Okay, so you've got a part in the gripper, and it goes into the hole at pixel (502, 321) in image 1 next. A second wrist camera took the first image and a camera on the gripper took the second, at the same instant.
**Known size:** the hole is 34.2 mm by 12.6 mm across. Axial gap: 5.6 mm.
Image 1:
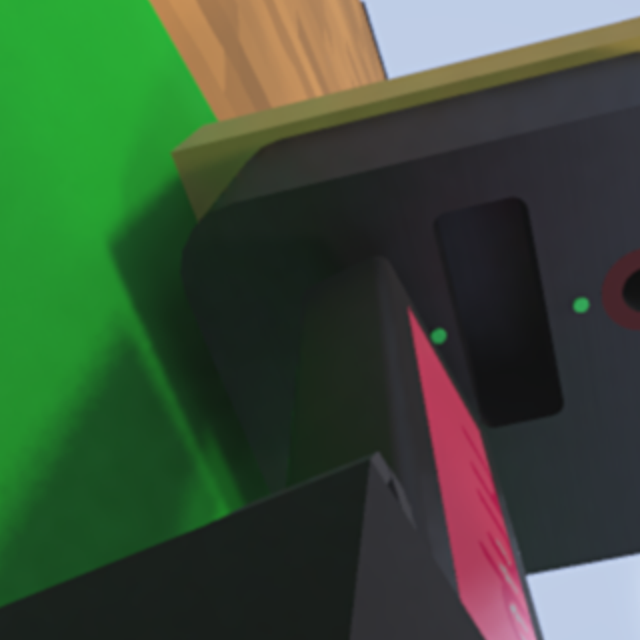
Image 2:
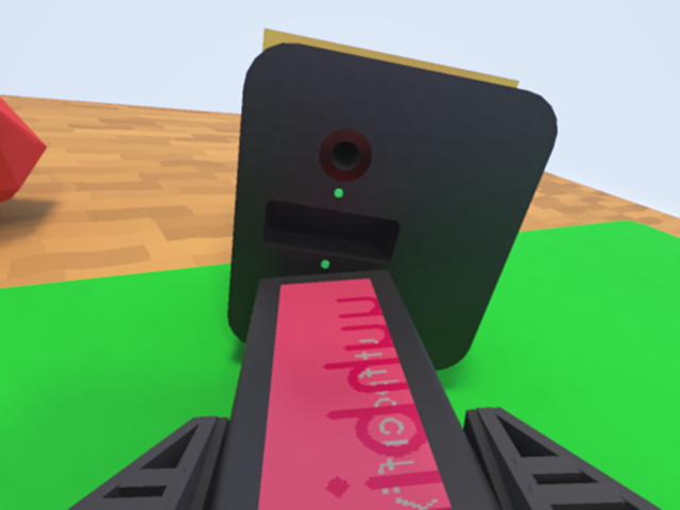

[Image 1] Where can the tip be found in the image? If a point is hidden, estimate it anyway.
(400, 371)

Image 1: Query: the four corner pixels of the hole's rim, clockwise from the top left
(429, 216), (525, 193), (566, 413), (482, 430)

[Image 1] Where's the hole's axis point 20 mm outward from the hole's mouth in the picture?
(519, 398)

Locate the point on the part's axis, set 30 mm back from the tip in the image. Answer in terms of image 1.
(422, 530)

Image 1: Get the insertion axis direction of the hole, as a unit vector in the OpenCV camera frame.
[-0.02, -0.46, 0.89]

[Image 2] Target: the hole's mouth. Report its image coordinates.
(331, 233)

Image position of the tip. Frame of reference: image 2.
(325, 293)

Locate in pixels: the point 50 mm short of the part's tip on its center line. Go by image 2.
(345, 457)

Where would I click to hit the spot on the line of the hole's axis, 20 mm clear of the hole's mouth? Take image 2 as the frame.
(330, 271)

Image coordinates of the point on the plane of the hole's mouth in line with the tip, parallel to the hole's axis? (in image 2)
(326, 282)

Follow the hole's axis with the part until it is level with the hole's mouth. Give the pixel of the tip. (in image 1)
(401, 351)

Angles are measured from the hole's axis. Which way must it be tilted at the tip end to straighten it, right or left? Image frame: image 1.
right

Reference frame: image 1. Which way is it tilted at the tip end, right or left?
left

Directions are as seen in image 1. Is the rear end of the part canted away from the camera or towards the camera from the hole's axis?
away

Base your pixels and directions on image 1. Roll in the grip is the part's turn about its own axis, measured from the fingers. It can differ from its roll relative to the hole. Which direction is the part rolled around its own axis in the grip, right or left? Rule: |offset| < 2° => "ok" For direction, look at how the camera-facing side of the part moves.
ok

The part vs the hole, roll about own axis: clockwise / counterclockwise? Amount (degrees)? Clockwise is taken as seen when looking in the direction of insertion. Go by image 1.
counterclockwise, 12°

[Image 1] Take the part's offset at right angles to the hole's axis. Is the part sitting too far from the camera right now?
Yes

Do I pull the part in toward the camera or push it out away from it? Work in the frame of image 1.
Pull it in toward the camera, 3.3 mm.

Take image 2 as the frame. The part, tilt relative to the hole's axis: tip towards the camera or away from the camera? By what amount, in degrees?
away, 4°

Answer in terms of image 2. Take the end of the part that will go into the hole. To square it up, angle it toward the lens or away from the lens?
Toward the lens
